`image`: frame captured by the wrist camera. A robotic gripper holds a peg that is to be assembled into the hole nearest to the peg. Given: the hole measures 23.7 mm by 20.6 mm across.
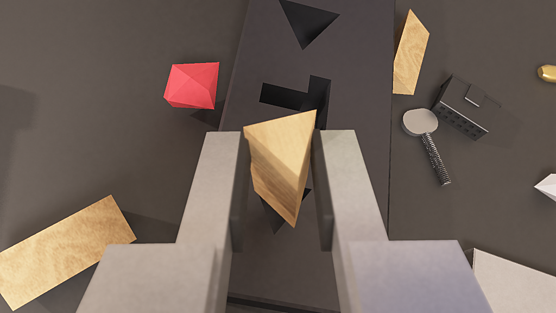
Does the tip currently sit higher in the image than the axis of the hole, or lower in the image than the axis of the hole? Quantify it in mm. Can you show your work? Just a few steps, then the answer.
Tip at [285, 198], hole at [279, 199]
Gap along the axis ≈ 12.8 mm
Pushed straight in, it lands at [278, 208]
Its miss has a component of 9.0 px toward the bottom of the picture
Scale that way ≈ 2.57 px/mm
Offset = 9.0 / 2.57 = 3.5 mm
=> Lower, 3.5 mm
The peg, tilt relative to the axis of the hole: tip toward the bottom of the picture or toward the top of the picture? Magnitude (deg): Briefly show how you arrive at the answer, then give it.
Tip at [285, 198]
30 mm back along its center line: [285, 161]
If it were straight, that would be at [307, 164]
The difference has a component of 3.0 px toward the top of the picture
At about 3.31 px/mm, that's 3.0 / 3.31 = 0.9 mm
Its top leans asin(0.9 / 30) = 2° that way, so its tip points toward the bottom of the picture
=> Down, 2°
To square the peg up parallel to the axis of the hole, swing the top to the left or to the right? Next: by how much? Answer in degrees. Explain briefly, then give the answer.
Tip at [285, 198]
30 mm back along its center line: [285, 161]
If it were straight, that would be at [307, 164]
The difference has a component of 21.1 px to the left
At about 3.51 px/mm, that's 21.1 / 3.51 = 6.0 mm
Its top leans asin(6.0 / 30) = 12° that way, so its tip points to the right
=> Right, 12°
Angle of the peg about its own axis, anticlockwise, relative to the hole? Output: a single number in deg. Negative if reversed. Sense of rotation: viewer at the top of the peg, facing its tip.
23
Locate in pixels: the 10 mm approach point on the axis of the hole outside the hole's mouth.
[285, 191]
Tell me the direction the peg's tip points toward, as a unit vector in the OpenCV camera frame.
[0.01, 0.43, 0.90]
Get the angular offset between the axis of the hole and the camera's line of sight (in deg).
21°
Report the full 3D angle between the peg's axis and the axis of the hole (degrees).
12°
